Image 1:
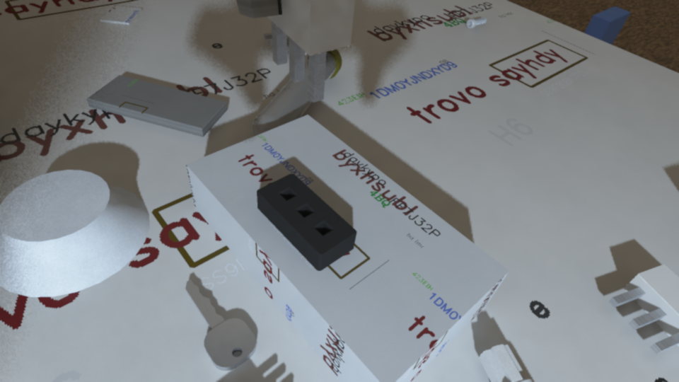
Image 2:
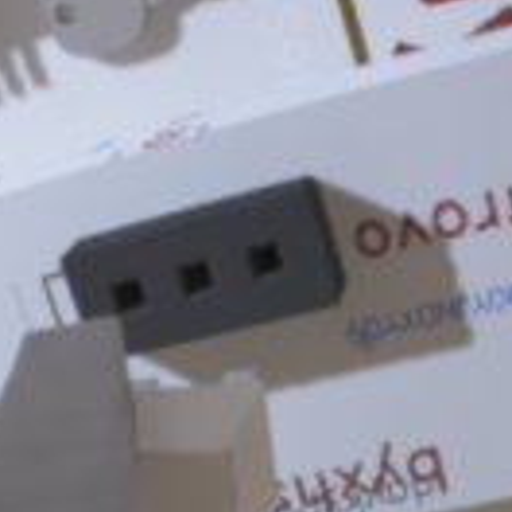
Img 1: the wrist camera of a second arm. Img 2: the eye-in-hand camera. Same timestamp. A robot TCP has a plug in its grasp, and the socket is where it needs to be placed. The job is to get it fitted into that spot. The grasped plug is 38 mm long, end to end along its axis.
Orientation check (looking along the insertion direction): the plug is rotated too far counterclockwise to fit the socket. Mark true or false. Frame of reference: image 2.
False
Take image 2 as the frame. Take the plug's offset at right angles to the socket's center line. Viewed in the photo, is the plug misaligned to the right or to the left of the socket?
Right
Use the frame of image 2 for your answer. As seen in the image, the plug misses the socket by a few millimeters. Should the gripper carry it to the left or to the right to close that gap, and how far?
To the left, 5 mm
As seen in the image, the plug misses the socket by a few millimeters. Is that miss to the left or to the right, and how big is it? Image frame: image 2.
To the right, 5 mm
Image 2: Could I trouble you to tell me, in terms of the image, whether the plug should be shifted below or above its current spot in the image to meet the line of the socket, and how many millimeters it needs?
Below, 4 mm
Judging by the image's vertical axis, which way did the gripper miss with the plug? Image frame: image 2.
Up
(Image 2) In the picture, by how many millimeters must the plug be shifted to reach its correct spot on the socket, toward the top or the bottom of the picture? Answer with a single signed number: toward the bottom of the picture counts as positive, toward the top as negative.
+4 mm
